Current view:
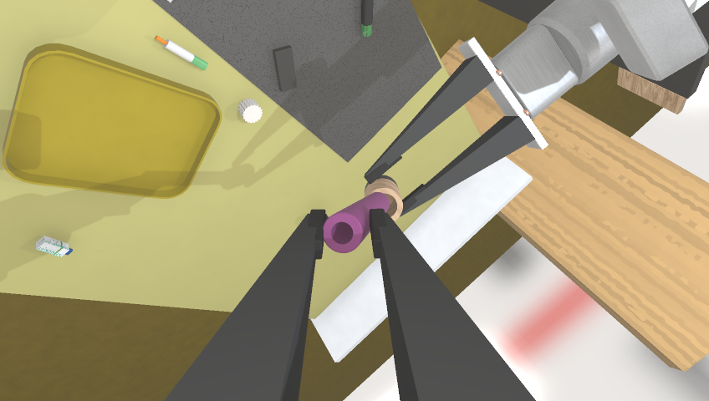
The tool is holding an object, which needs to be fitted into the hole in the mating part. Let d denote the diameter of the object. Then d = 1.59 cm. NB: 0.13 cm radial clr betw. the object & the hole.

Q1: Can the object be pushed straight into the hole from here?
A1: No. Tilt the object's back end 7° right and 13° farther from the camera, pivoting on its tip. Shift the object 0.0038 m right and 0.0031 m farther from the camera. Then push it straight in.

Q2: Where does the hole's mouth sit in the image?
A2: (383, 206)

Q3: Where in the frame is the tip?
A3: (377, 203)

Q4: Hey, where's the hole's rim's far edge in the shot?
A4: (385, 219)

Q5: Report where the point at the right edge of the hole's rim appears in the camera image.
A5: (397, 204)

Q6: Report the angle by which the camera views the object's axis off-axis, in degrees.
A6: 9°

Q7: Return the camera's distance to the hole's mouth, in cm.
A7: 25.6 cm

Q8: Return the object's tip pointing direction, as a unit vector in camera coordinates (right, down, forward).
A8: [0.18, -0.09, 0.98]

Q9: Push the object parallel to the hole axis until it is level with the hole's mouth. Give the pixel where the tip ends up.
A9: (377, 202)

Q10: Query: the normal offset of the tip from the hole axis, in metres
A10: 0.0049 m
